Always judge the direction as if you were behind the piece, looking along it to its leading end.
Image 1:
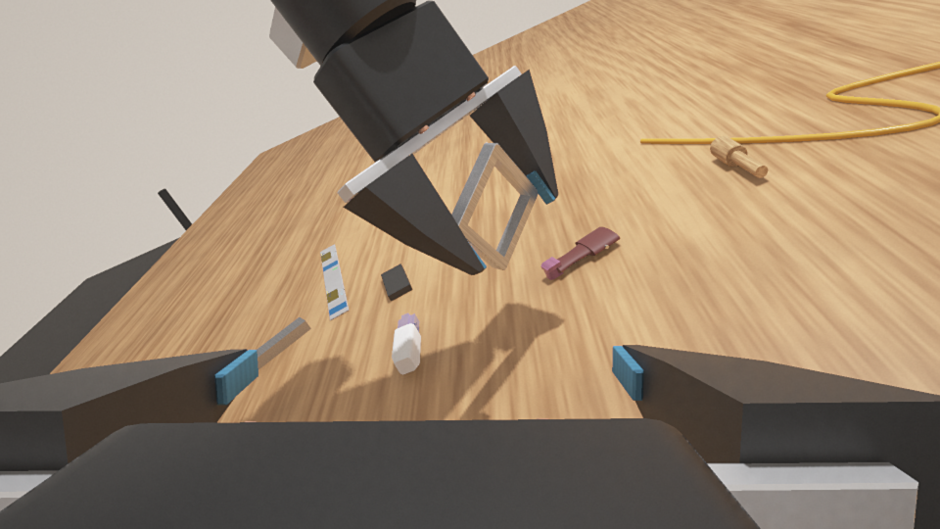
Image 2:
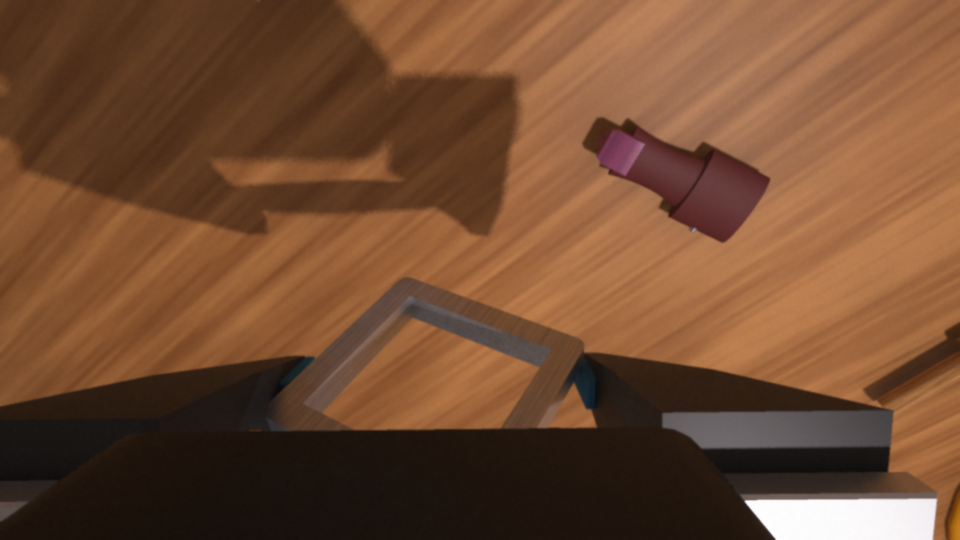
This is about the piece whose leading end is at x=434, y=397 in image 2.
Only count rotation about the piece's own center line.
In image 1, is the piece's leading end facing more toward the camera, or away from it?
Toward
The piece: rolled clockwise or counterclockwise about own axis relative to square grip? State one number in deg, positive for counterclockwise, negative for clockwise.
-30
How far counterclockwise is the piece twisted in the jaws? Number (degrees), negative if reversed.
-30
